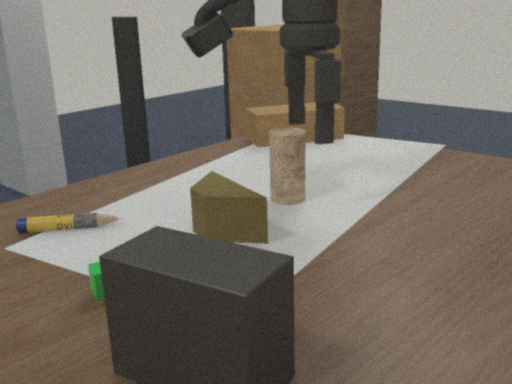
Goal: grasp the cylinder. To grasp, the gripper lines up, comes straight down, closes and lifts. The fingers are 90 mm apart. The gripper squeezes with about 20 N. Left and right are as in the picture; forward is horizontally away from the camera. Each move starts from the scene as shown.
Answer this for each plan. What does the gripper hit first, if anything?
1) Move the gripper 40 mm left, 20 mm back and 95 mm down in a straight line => The table
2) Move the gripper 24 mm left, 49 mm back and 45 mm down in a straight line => The cylinder
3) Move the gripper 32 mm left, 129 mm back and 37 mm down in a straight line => The cylinder
